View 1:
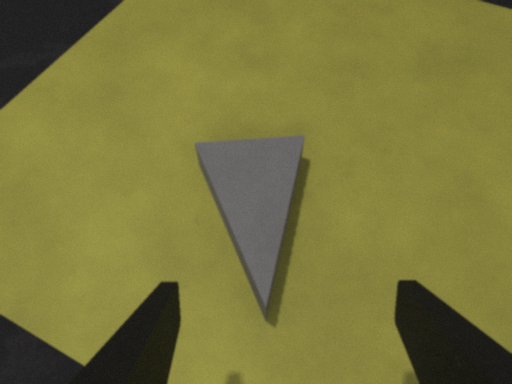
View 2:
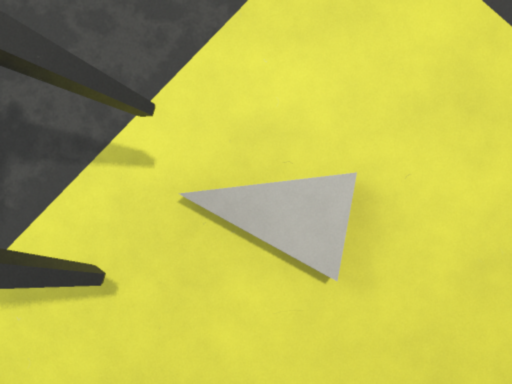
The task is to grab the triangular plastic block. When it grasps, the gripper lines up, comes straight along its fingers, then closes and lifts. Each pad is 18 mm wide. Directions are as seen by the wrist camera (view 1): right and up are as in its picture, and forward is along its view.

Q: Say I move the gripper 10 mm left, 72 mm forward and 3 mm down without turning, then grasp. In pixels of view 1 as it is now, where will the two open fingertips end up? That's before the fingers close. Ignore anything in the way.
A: (185, 273) and (332, 272)

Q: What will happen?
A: It's held firmly, and lifts cleanly.
